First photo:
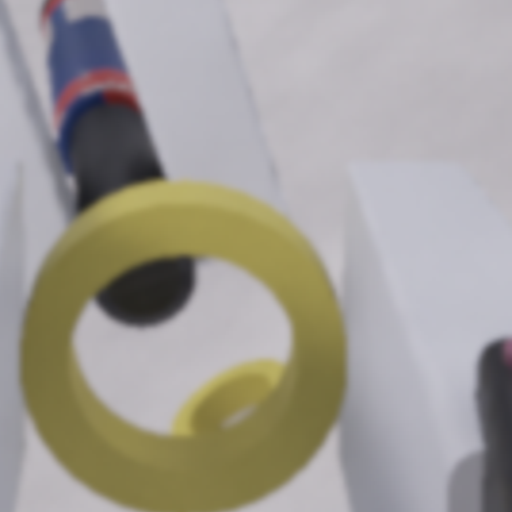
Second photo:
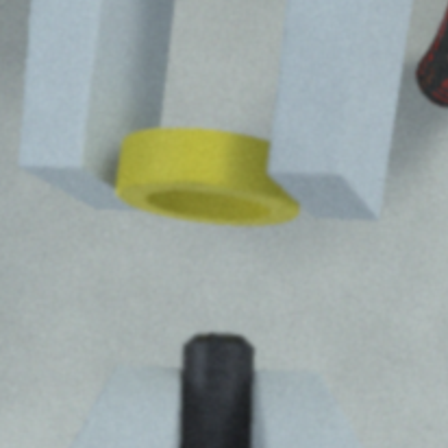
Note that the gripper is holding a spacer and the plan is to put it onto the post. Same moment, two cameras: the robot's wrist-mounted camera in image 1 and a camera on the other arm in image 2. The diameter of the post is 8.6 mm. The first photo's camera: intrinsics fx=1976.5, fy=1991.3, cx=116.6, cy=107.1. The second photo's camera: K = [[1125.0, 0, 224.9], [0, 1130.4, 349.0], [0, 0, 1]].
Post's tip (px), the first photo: (143, 280)
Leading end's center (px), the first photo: (182, 332)
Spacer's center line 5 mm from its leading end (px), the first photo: (183, 357)
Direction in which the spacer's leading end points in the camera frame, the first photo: [0.02, -0.22, 0.97]
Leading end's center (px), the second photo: (207, 206)
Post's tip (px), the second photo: (219, 336)
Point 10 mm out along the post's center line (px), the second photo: (221, 252)
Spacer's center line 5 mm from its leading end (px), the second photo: (212, 165)
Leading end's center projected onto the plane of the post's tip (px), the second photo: (203, 334)
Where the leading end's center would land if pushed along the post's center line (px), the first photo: (164, 265)

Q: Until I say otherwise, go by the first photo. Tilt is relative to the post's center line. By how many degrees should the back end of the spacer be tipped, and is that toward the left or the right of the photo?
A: 5°, toward the right.

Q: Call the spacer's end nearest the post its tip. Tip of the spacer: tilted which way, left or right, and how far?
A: 5° to the right

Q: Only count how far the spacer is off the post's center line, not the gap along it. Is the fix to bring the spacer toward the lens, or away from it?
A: Away from the lens, 0.8 mm.

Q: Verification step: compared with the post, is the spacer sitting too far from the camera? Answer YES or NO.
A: NO

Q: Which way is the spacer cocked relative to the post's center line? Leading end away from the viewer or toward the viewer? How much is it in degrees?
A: Away, 1°

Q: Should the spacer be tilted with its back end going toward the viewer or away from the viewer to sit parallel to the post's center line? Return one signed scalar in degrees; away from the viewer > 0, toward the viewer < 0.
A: 1
